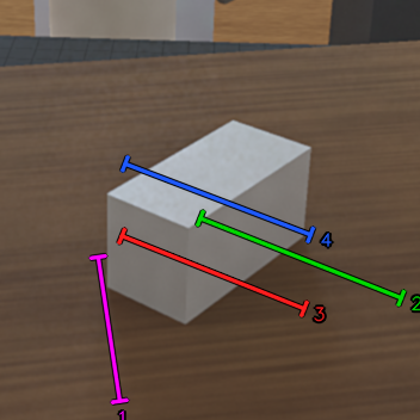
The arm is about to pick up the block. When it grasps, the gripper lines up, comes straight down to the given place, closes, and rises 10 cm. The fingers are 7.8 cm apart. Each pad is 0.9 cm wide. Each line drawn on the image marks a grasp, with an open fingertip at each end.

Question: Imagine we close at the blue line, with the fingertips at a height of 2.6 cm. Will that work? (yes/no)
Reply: yes
